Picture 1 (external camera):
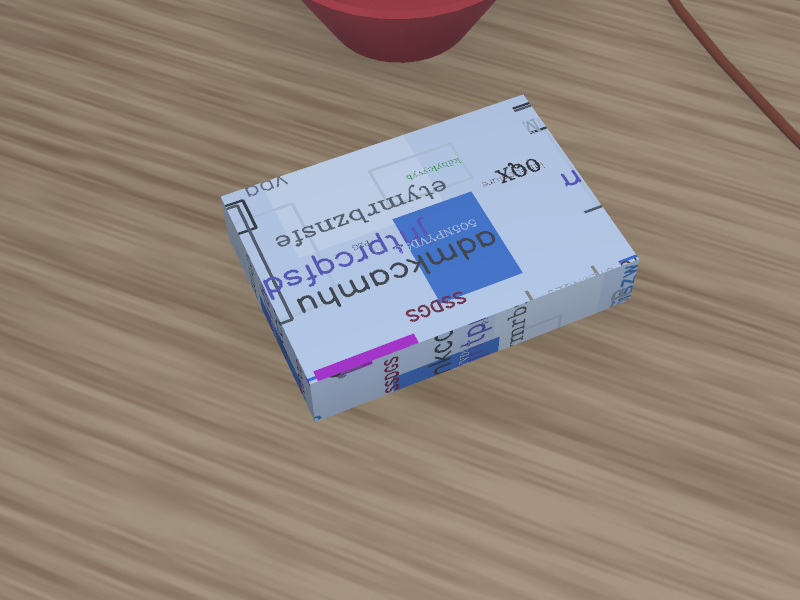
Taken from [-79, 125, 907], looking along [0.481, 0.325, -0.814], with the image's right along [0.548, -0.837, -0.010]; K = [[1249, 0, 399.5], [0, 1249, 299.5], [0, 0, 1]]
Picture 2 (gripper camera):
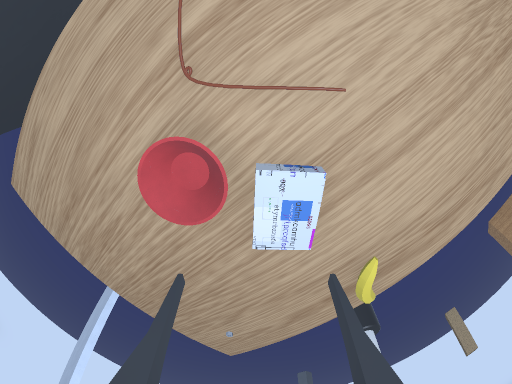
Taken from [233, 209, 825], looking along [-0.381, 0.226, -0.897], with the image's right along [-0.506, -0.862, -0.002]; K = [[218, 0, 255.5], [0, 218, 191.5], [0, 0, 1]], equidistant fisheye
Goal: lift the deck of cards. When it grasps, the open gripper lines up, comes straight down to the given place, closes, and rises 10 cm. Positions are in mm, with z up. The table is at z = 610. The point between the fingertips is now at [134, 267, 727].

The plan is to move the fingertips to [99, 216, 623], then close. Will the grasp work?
No
